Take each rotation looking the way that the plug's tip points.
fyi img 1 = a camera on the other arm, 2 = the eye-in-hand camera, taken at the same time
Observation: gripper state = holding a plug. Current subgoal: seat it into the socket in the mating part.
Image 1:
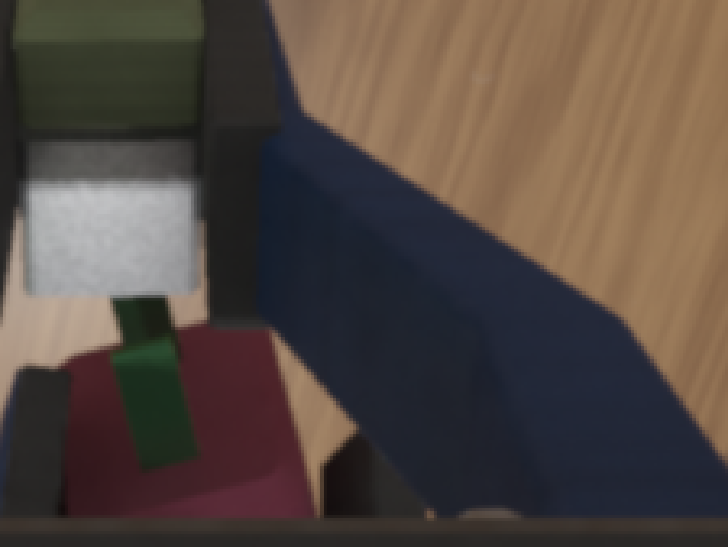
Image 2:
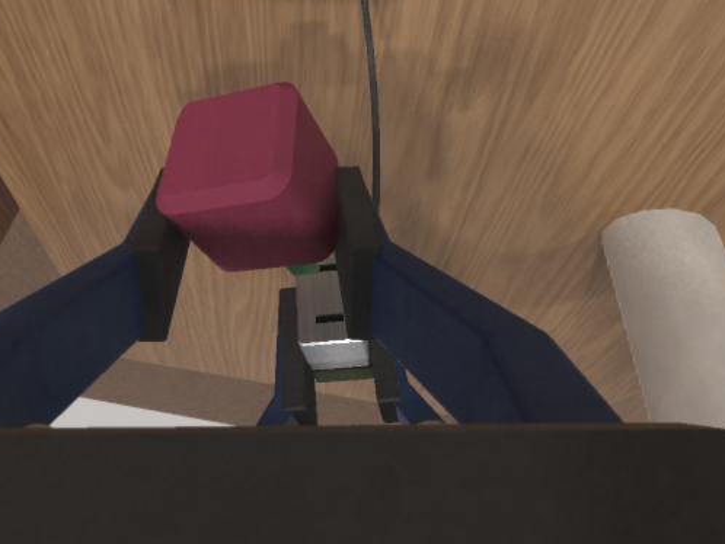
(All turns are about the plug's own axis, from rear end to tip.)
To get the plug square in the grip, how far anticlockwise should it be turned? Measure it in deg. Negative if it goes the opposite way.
6

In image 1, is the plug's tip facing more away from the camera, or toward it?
toward
